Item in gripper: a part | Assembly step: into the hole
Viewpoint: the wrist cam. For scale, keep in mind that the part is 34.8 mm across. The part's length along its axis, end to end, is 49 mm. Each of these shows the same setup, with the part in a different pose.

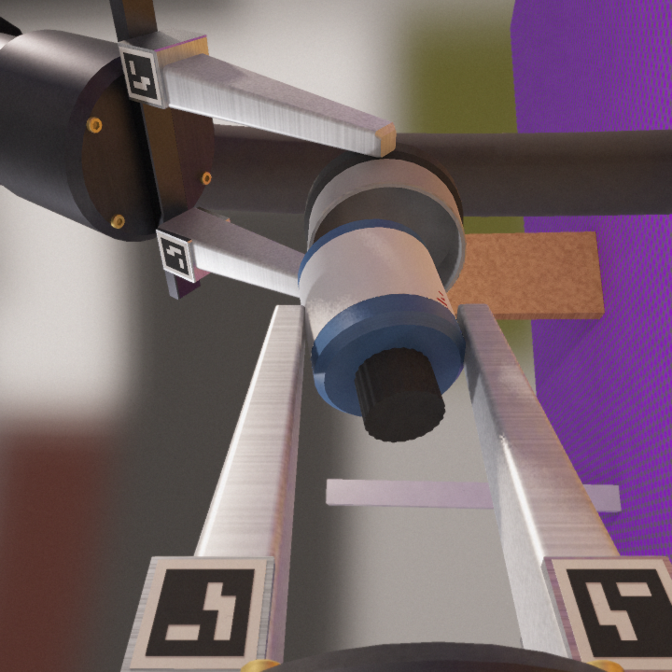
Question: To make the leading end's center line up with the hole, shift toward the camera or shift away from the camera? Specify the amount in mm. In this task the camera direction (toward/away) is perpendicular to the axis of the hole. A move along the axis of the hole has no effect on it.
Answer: 0.0 mm

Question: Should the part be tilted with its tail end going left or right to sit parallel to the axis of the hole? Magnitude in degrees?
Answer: Left, 8°

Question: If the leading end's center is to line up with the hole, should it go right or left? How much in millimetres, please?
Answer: Right, 6.4 mm
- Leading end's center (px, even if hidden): (363, 270)

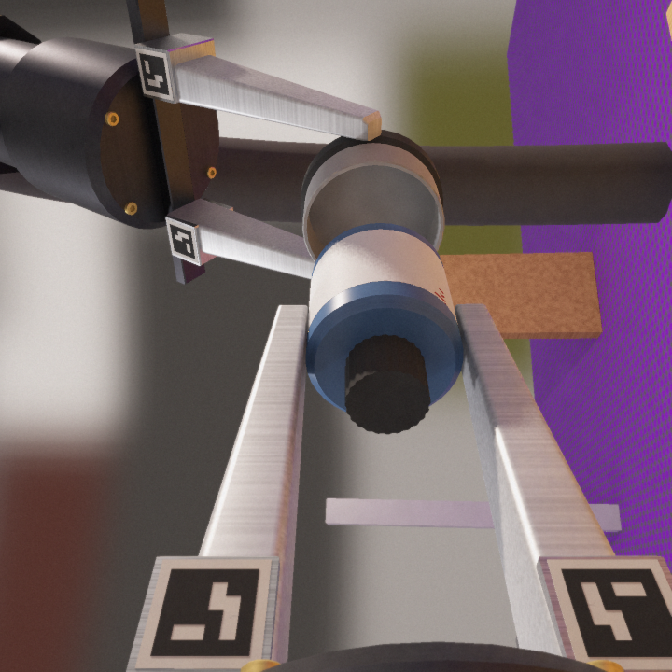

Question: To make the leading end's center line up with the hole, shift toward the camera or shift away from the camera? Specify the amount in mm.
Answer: 0.0 mm

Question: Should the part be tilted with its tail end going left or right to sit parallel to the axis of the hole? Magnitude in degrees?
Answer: 0°

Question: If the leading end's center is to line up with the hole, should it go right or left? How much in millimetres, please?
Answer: 0.0 mm
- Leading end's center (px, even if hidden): (377, 279)

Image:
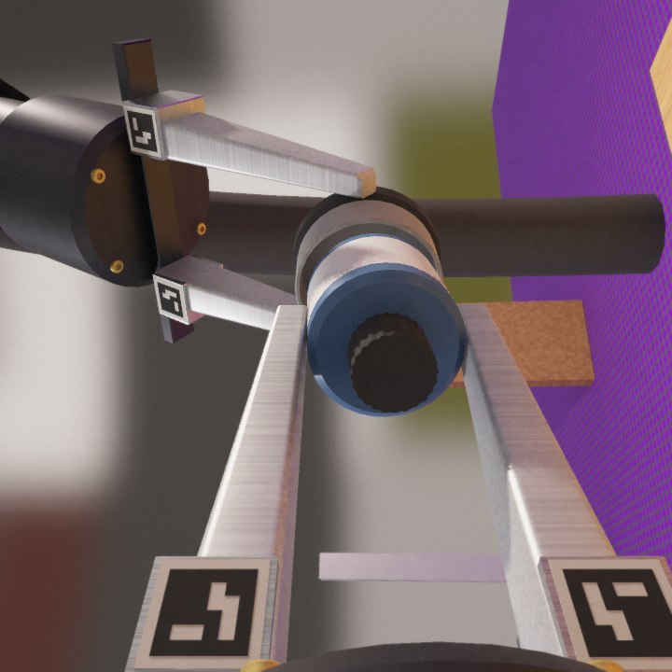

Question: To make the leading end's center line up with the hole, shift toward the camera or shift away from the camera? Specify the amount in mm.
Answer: Away, 4.3 mm

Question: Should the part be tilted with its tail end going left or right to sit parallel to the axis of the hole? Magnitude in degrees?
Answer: Left, 3°

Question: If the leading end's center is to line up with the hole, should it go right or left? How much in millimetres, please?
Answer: Left, 0.7 mm
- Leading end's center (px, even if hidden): (372, 295)

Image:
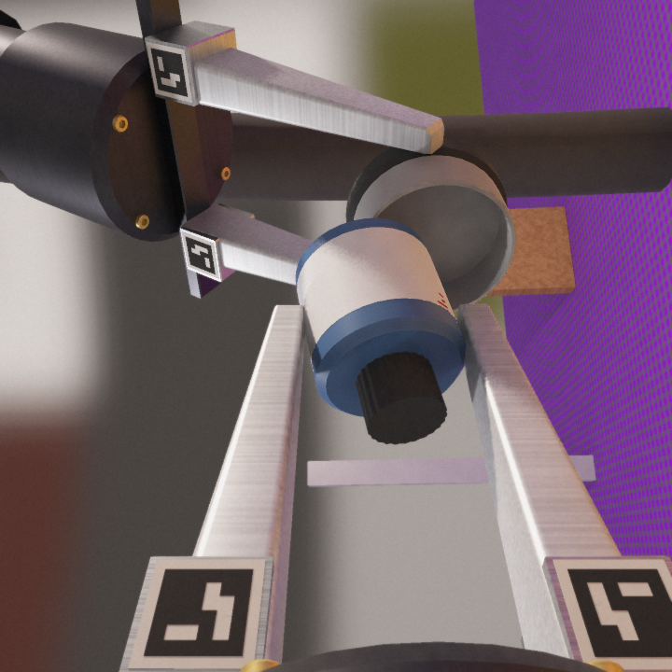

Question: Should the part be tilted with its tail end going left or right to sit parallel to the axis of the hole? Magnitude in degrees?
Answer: Left, 5°

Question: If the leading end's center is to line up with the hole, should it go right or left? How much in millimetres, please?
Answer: Right, 19.9 mm
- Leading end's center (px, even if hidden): (360, 267)
